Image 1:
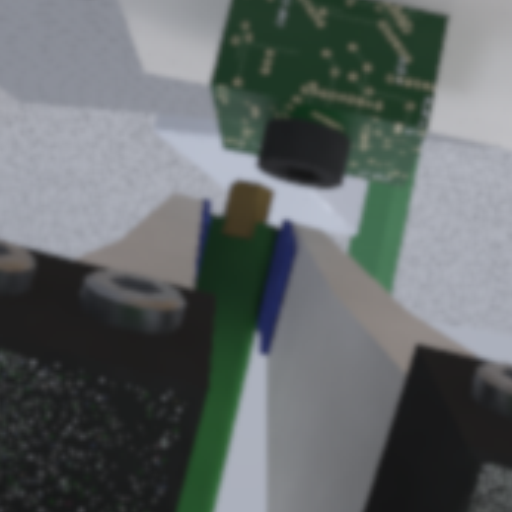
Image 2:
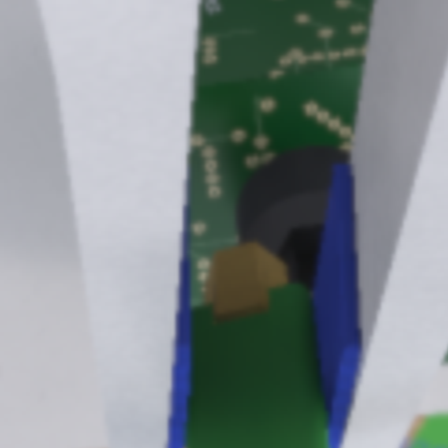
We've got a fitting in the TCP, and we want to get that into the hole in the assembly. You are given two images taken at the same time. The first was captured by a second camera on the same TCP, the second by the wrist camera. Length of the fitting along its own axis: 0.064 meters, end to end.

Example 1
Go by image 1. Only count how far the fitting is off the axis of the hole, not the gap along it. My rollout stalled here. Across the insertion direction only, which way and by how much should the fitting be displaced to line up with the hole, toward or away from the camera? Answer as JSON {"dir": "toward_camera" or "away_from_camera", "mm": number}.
{"dir": "away_from_camera", "mm": 2.0}

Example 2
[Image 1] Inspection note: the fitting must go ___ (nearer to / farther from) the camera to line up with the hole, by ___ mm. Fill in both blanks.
Farther from, 2.0 mm

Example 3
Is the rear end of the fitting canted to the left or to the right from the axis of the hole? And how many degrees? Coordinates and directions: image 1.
0 degrees
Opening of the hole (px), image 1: [299, 174]
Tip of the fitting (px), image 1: [252, 186]
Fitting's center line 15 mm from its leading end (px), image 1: [230, 278]
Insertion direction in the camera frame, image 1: [0.23, -0.95, 0.20]
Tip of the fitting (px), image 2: [244, 273]
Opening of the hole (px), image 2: [319, 258]
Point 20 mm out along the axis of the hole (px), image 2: [335, 404]
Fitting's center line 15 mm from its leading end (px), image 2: [252, 384]
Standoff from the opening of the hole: 4.2 mm
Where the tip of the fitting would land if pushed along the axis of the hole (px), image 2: [242, 244]
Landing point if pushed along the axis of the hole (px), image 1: [258, 161]

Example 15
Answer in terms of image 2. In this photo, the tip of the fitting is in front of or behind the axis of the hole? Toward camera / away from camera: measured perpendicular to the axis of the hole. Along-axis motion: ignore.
In front

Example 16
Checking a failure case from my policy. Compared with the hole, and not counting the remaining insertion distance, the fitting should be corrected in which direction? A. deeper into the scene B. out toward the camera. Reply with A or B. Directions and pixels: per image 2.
A
